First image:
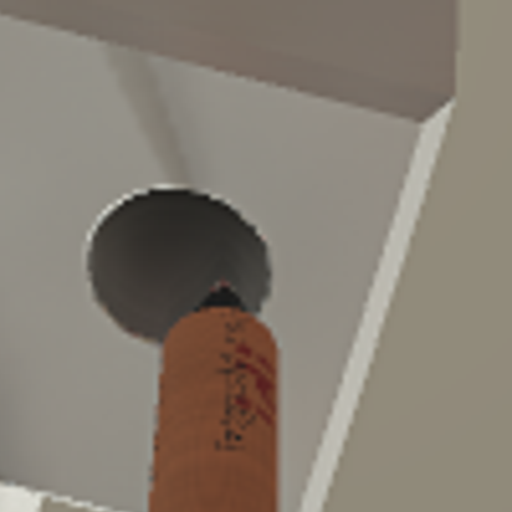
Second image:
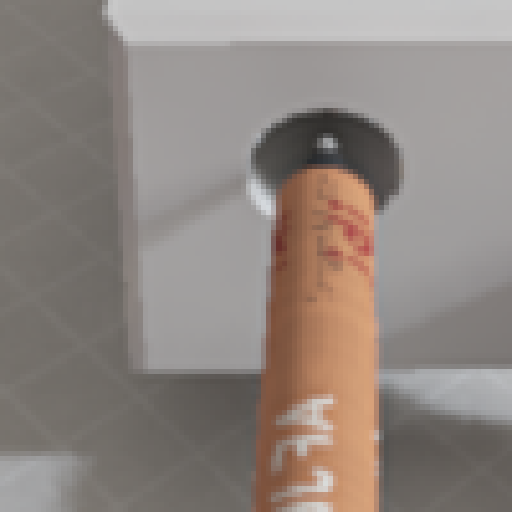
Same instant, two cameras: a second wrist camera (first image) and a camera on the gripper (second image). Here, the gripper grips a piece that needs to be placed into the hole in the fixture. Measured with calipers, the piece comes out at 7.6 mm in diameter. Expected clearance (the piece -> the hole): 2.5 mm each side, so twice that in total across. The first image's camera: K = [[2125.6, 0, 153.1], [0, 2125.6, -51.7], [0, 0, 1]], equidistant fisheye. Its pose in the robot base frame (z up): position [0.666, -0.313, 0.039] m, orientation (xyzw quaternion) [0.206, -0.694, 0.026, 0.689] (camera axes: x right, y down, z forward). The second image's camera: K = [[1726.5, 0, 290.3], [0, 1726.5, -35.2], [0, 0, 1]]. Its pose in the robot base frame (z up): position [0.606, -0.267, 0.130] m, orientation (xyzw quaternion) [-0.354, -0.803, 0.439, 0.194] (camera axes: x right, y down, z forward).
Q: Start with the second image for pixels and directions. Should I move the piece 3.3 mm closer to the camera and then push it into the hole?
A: No. That move goes the wrong way. Swing the piece's tail end 3° right and 5° farther from the camera, pivoting on its leading end. Shift the piece 3.3 mm farther from the camera. Then push it straight in.
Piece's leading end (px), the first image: [223, 284]
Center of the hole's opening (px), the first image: [177, 270]
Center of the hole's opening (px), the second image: [324, 171]
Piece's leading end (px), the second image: [326, 141]
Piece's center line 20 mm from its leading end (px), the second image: [321, 297]
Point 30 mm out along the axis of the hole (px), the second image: [337, 454]
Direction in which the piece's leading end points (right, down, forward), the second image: [0.04, -0.46, 0.89]
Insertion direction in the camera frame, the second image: [-0.01, -0.54, 0.84]
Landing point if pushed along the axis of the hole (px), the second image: [325, 140]
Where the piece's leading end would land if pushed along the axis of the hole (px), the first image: [223, 283]
